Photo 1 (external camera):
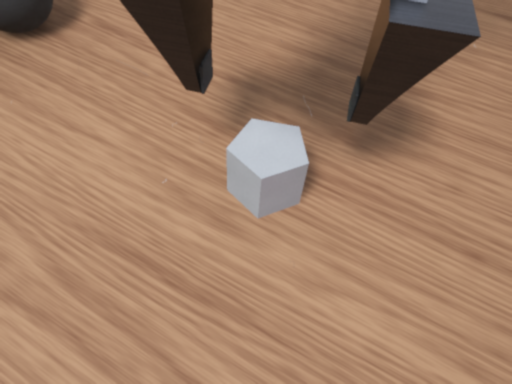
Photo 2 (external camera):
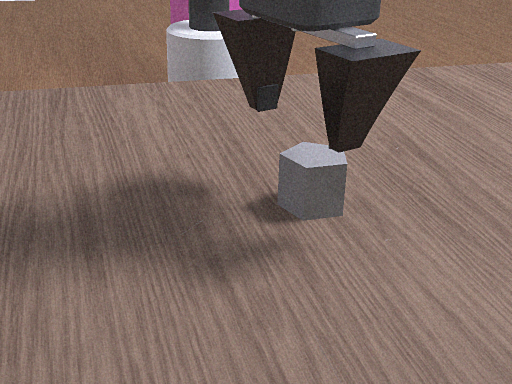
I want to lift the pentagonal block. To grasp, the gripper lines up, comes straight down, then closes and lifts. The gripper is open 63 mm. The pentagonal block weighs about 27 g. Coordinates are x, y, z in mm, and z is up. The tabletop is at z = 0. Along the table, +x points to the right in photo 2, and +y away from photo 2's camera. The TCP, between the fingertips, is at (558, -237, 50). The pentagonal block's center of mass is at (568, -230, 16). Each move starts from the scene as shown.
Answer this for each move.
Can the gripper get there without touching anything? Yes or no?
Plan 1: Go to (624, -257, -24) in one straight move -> No
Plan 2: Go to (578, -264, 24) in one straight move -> No
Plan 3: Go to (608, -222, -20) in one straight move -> No
